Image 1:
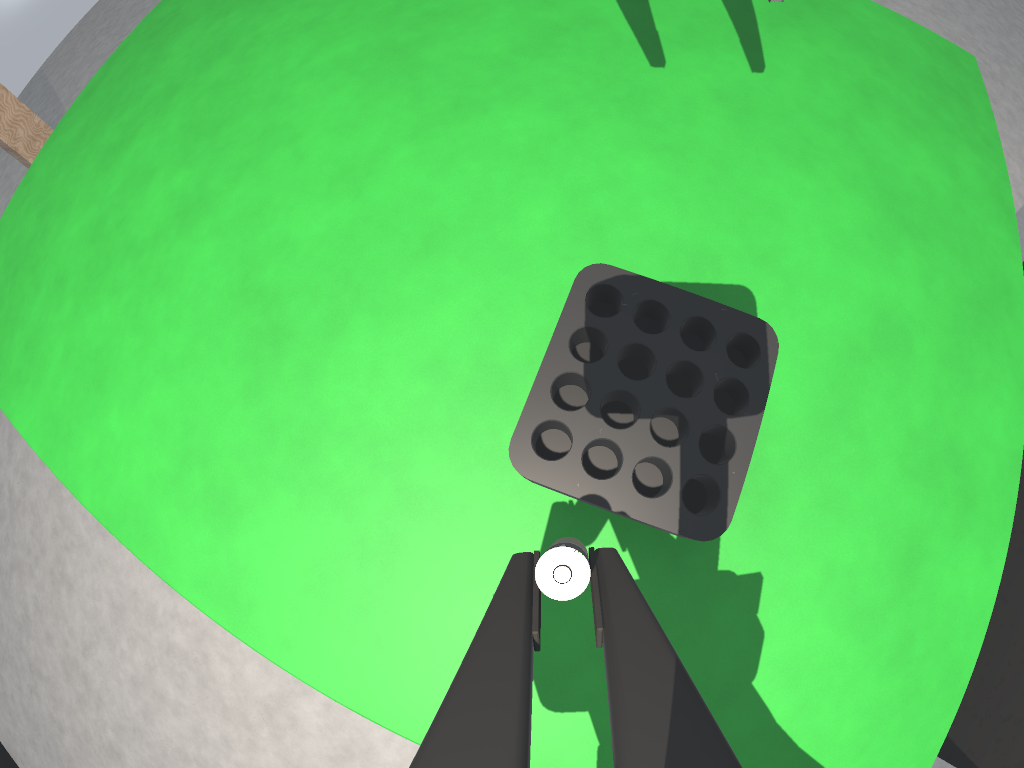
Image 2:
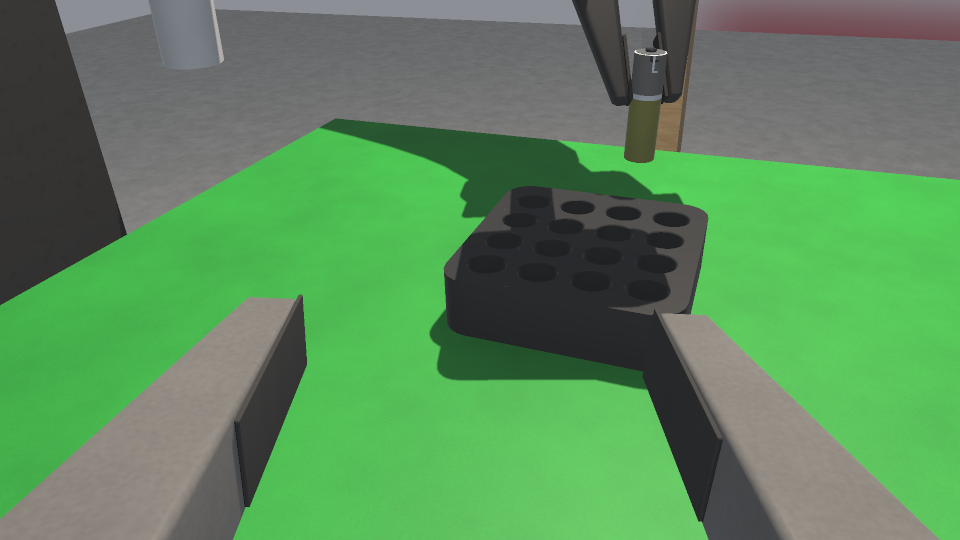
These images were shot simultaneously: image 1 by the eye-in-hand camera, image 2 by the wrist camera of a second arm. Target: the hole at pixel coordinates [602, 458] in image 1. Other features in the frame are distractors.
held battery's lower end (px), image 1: [567, 556]
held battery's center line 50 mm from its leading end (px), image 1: [562, 573]
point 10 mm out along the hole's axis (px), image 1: [604, 455]
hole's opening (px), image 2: [623, 212]
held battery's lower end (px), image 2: [638, 158]
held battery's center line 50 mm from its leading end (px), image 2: [650, 51]
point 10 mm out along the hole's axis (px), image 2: [625, 191]
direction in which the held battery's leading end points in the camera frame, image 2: [0.00, 0.87, 0.49]
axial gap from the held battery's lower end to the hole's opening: 11.5 mm
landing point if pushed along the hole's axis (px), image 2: [636, 180]
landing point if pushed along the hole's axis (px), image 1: [567, 554]
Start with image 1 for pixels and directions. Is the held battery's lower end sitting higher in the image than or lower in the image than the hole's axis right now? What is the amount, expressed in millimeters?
lower, 36.0 mm
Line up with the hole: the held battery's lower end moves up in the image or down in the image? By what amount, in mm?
up, 36.0 mm
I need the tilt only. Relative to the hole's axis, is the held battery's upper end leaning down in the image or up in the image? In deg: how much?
0 degrees
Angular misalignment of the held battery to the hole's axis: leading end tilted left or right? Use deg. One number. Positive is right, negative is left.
1
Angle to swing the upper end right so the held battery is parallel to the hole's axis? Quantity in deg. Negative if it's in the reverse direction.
1
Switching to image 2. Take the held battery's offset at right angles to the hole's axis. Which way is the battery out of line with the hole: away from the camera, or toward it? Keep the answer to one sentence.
It is out of line away from the camera.
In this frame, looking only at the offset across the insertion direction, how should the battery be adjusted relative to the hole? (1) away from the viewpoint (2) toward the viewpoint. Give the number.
2
